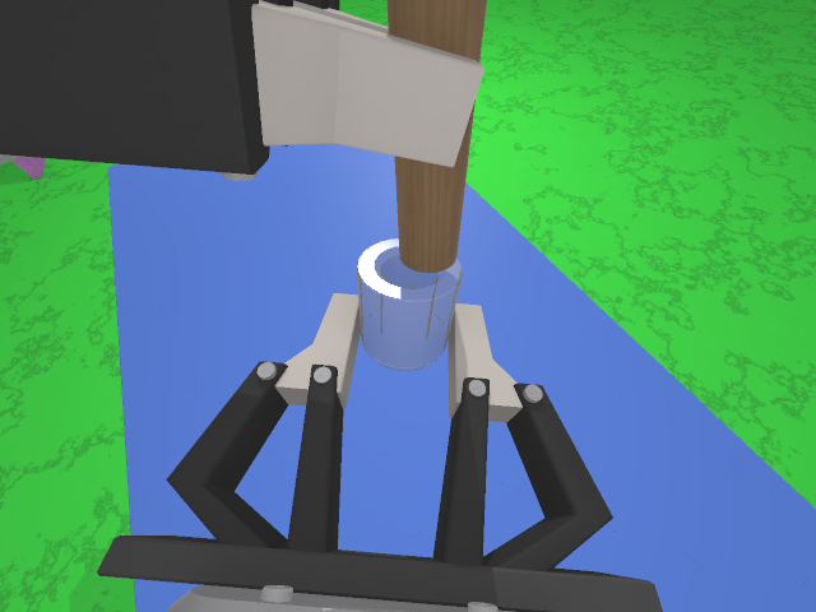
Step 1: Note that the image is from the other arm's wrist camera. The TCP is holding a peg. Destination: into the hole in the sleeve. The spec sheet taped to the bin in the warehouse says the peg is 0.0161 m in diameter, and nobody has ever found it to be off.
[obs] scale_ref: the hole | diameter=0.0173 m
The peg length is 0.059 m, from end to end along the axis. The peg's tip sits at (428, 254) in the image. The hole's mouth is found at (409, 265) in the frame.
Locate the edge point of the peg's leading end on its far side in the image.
(429, 237)

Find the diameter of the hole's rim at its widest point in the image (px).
58 px

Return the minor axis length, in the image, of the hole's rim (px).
34 px

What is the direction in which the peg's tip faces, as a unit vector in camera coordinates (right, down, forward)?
[0.02, 0.69, 0.73]

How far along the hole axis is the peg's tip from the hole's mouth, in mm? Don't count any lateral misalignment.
5.1 mm

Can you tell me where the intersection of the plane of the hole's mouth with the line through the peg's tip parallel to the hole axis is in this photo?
(426, 269)

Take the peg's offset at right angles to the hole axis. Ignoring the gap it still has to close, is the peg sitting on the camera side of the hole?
Yes

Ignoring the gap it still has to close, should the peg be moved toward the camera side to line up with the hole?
No

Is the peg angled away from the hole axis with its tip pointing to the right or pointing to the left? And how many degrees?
right, 4°

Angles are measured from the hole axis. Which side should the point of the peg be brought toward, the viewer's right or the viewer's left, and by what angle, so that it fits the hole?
The viewer's left, 4°

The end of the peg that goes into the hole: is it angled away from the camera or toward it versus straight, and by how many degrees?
Away from the camera, 4°

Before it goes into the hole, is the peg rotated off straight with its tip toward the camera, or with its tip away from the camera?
It's rotated with its tip away from the camera.
